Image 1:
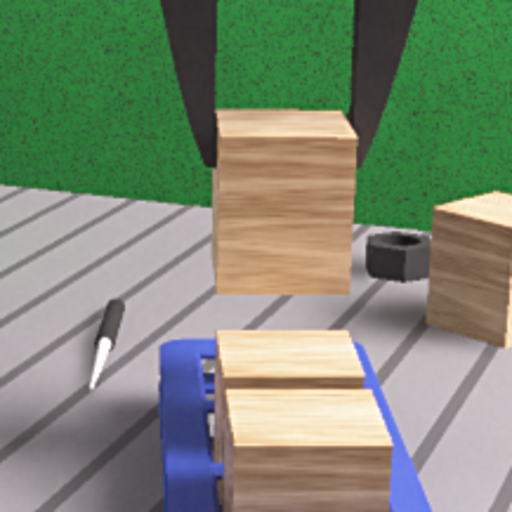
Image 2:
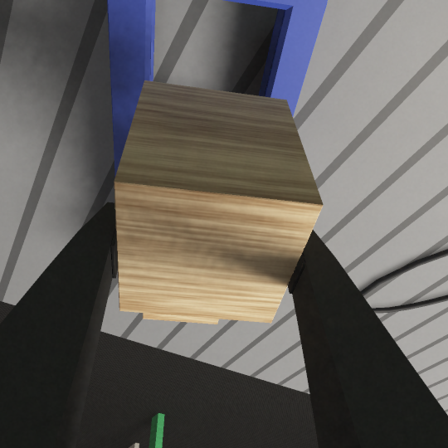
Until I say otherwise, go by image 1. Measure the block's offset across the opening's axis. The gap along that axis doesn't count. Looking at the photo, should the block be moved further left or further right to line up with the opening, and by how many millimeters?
Further left, 2 mm
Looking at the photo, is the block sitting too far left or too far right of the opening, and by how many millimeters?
Too far right, 2 mm
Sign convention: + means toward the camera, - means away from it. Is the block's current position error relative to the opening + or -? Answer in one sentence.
The error is +.
